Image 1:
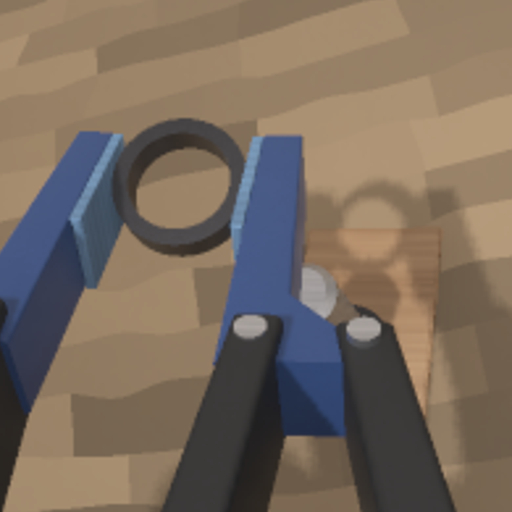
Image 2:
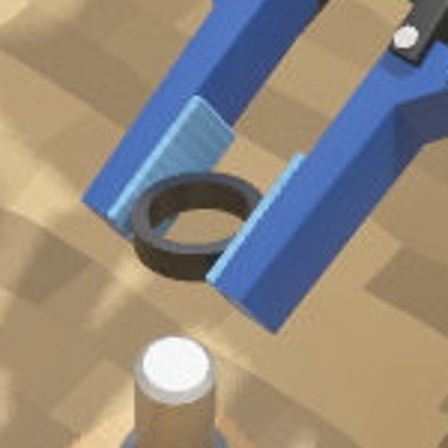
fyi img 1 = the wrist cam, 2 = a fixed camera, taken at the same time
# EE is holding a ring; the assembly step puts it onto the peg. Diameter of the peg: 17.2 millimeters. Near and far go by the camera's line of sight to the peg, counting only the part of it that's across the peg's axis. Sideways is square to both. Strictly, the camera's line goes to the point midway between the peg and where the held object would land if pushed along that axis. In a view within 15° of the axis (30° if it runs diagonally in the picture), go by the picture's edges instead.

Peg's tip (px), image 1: (298, 293)

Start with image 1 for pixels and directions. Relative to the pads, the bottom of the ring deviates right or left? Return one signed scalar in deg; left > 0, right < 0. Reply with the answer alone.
0.0
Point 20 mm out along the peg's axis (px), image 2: (176, 307)
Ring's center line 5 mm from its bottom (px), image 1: (180, 183)

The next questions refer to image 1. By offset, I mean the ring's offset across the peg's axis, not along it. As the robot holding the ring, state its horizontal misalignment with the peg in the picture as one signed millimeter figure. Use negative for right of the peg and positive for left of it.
+5 mm
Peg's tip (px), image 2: (175, 364)

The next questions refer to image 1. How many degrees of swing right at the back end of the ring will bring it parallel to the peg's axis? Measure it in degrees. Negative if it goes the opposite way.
-5.8

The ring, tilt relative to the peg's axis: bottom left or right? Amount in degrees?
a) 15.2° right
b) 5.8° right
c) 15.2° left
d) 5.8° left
d
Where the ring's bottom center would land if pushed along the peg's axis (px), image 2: (197, 384)

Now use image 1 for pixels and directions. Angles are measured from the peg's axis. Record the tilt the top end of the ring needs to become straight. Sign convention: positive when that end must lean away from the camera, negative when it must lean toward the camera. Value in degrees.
14.0°

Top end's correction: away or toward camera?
away
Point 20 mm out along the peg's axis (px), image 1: (268, 256)
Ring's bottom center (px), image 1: (185, 194)

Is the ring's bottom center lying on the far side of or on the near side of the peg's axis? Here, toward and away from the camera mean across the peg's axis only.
Far side

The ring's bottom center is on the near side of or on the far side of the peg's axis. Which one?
Far side
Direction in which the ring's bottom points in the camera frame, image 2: [0.04, 0.74, 0.67]
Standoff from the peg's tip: 48 mm
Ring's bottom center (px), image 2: (201, 240)
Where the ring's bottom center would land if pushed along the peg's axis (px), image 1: (270, 294)
